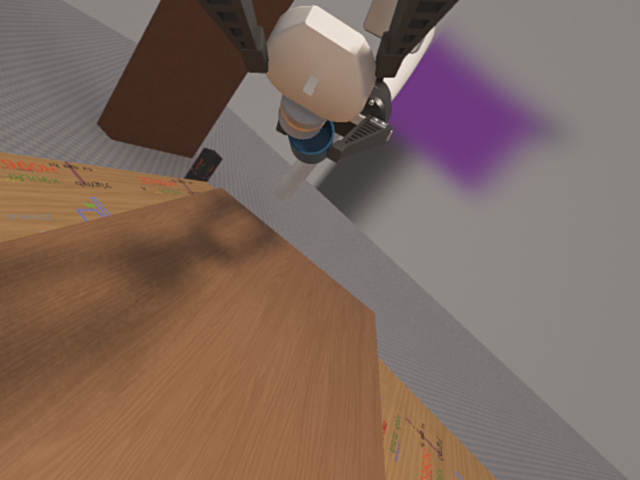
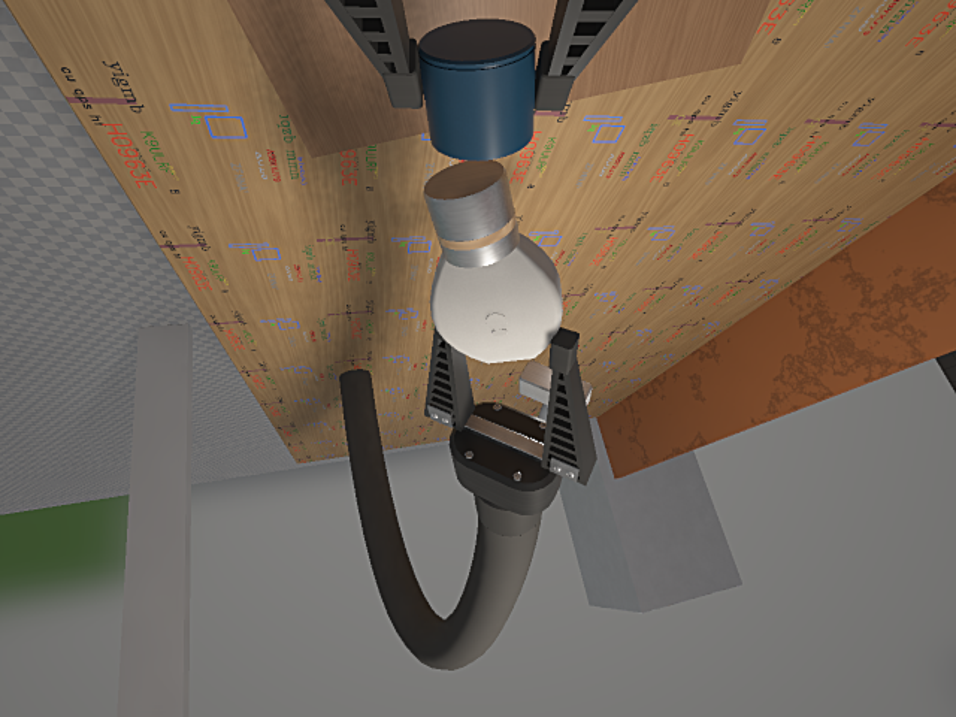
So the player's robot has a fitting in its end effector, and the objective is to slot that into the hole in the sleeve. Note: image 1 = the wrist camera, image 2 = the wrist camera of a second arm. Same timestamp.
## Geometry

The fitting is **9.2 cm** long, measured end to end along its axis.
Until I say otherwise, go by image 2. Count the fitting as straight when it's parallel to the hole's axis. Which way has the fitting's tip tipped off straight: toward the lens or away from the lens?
Away from the lens, by 7°.

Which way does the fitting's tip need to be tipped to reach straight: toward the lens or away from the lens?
Toward the lens, by 7°.

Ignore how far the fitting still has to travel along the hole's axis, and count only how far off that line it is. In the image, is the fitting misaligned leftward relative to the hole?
Yes

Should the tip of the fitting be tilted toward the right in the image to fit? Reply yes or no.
yes

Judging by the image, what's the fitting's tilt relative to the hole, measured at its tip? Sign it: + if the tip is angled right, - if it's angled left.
-10°
